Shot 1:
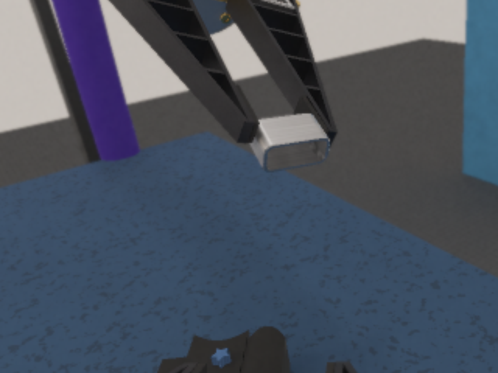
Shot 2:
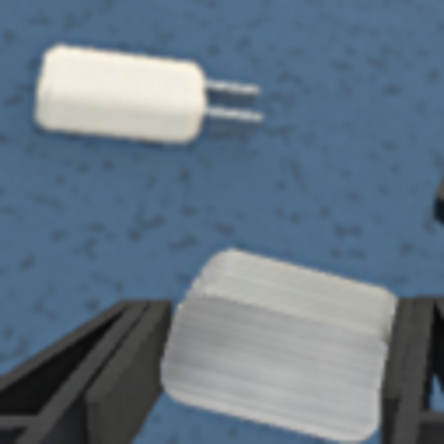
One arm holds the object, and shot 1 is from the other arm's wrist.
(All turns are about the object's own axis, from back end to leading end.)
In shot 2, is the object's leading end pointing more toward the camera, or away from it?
Away

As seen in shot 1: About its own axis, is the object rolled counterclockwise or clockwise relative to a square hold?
Counterclockwise

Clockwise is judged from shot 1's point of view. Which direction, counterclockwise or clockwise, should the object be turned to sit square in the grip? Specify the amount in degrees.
Clockwise, 16°

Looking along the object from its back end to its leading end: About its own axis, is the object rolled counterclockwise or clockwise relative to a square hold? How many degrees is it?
Clockwise, 16°

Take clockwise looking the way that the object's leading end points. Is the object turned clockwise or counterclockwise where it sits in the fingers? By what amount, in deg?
Clockwise, 16°
